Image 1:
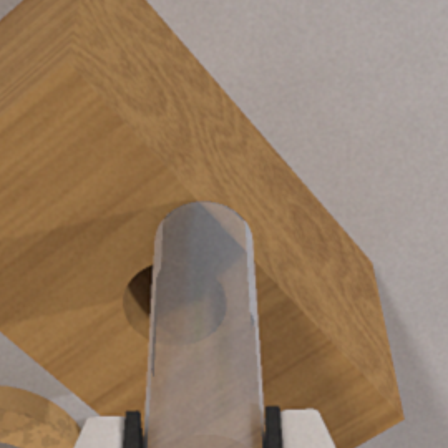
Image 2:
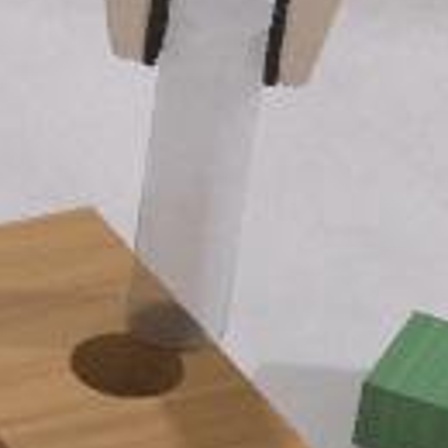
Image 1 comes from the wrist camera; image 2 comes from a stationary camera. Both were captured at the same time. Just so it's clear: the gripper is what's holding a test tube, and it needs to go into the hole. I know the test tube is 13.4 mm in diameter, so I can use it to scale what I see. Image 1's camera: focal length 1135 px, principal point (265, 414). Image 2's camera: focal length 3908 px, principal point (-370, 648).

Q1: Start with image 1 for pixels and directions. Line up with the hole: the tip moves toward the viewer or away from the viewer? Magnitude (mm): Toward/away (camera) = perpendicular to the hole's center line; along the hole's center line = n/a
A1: 11.0 mm away

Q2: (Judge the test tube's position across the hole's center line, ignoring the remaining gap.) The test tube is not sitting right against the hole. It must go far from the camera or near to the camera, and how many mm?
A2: Far from the camera, by 11.0 mm.
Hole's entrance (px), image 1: (174, 304)
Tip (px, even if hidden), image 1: (203, 240)
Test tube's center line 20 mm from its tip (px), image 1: (204, 327)
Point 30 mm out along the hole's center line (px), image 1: (170, 445)
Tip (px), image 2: (175, 325)
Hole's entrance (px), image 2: (126, 365)
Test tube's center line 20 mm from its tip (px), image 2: (193, 196)
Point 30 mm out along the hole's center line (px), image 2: (153, 167)
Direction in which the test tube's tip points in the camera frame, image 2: [-0.03, 0.78, 0.63]
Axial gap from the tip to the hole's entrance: 0.1 mm
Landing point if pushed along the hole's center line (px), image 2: (175, 326)
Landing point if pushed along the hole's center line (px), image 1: (203, 239)

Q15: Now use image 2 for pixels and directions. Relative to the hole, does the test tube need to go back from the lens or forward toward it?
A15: Forward toward the lens, 10.3 mm.

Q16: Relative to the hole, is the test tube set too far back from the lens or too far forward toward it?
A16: Too far back from the lens, 10.3 mm.
